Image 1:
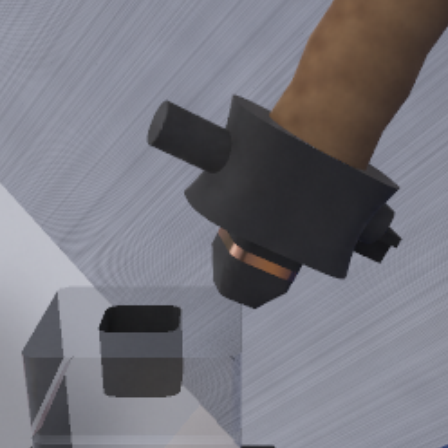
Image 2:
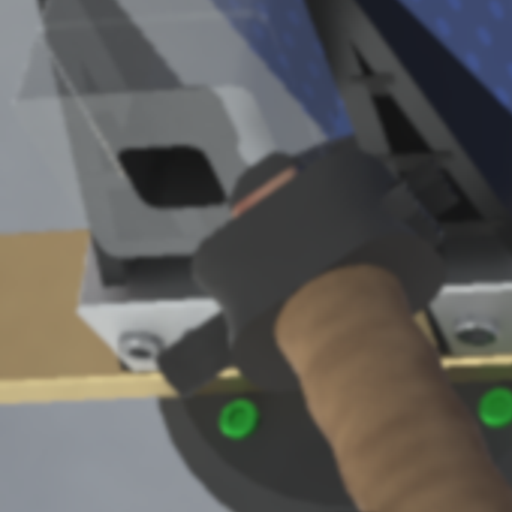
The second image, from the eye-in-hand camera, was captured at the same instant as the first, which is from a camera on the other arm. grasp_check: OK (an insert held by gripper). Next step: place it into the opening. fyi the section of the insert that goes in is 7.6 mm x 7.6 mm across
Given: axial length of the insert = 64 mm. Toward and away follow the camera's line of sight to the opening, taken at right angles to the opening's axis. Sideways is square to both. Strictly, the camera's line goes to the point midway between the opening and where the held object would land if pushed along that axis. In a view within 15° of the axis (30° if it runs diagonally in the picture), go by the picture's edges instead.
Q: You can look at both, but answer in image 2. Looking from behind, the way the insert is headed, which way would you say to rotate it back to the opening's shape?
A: Clockwise.

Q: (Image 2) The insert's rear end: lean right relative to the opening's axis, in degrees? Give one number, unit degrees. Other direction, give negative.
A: 24

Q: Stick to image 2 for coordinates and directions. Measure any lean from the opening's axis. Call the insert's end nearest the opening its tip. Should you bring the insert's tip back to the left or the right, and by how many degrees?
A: The right, 24°

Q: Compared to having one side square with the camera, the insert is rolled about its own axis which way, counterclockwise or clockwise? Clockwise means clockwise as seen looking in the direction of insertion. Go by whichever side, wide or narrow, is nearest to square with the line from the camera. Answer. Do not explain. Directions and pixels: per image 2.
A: Counterclockwise

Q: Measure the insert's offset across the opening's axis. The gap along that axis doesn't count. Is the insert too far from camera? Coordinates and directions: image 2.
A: No

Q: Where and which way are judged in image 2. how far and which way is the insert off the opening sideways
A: 7.8 mm right

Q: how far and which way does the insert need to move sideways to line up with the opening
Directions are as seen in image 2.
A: 7.8 mm left

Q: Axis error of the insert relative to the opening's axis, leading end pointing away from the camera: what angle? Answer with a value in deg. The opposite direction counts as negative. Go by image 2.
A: 14

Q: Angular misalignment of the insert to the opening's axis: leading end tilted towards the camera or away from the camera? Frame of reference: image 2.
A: Away
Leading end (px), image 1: (234, 293)
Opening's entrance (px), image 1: (141, 318)
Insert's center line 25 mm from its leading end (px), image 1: (359, 66)
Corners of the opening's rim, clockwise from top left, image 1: (107, 305), (182, 305), (177, 332), (96, 332)
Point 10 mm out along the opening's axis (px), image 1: (136, 222)
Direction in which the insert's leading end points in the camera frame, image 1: [-0.47, 0.80, 0.38]
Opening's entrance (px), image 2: (173, 178)
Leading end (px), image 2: (270, 177)
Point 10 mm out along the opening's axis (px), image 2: (151, 267)
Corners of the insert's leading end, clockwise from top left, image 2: (234, 177), (277, 147), (304, 176), (263, 205)
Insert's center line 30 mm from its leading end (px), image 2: (399, 430)
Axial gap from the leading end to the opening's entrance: 2.1 mm
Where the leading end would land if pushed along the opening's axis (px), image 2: (273, 158)
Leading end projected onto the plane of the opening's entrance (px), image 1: (234, 312)

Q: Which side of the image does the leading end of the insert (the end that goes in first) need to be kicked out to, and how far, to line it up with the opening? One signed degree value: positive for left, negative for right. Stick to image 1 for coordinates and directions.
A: -28°

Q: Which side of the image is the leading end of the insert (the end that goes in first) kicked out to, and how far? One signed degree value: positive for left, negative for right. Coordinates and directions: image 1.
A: 28°
